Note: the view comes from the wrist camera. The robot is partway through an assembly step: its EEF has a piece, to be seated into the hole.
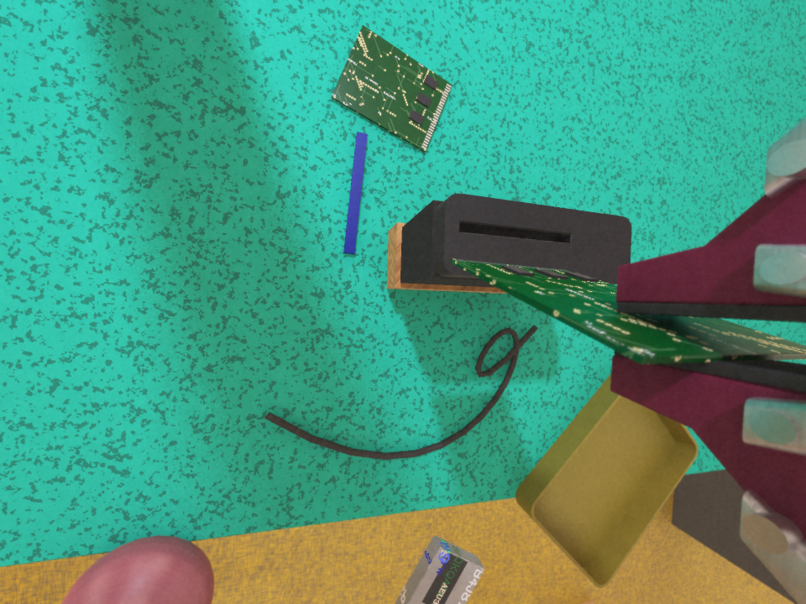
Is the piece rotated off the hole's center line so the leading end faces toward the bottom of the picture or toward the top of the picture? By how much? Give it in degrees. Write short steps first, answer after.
Leading end at (512,266)
50 mm back along its center line: (639,315)
If it were straight, that would be at (650,244)
The difference has a component of 68.4 px toward the bottom of the picture
At about 4.22 px/mm, that's 68.4 / 4.22 = 16.2 mm
Its tail end leans asin(16.2 / 50) = 19° that way, so its leading end points toward the top of the picture
Answer: 19° up
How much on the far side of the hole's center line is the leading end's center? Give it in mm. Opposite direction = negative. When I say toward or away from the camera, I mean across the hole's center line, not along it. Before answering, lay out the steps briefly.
Leading end at (512,266), hole at (519,233)
Gap along the axis ≈ 10.3 mm
Pushed straight in, it lands at (497,269)
Its miss has a component of 28.9 px to the near side
Scale that way ≈ 2.01 px/mm
Offset = 28.9 / 2.01 = 14.4 mm
Answer: -14.4
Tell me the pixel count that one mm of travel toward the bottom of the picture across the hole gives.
2.3
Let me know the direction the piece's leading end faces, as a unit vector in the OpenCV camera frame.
[-0.28, -0.36, 0.89]
